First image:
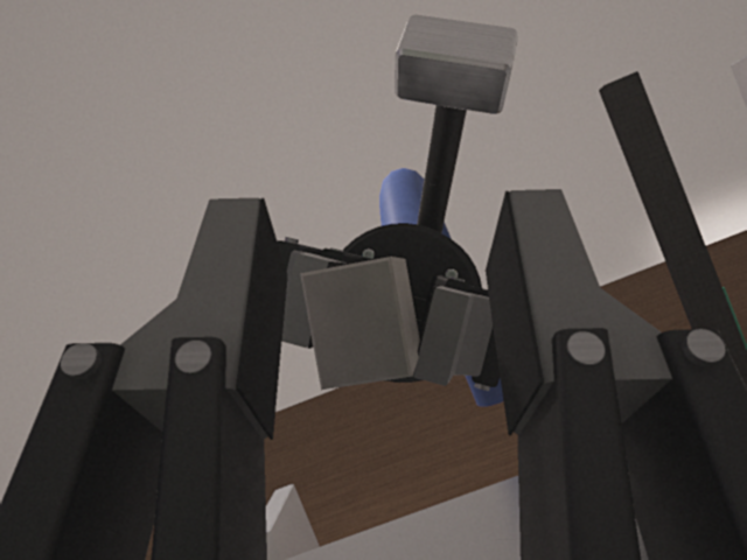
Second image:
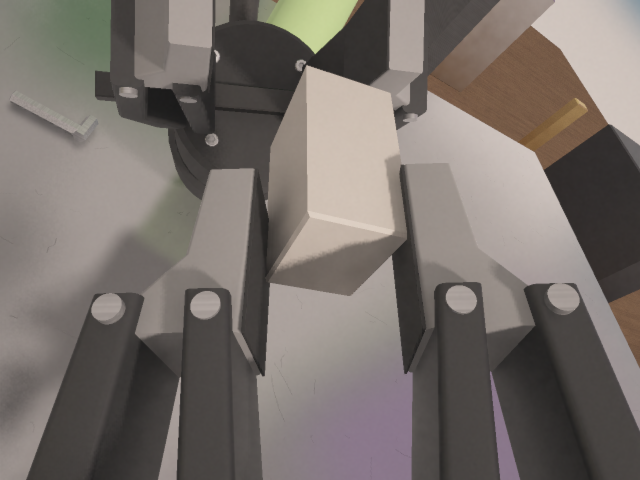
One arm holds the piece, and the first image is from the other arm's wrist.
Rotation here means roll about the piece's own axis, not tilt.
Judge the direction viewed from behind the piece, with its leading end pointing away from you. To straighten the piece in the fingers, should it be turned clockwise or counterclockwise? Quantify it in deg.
23.9° counterclockwise

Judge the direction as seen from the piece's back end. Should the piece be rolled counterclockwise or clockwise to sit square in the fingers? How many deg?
23.9° counterclockwise

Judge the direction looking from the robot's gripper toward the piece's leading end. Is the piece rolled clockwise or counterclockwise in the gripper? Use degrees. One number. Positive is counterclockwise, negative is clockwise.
-23.9
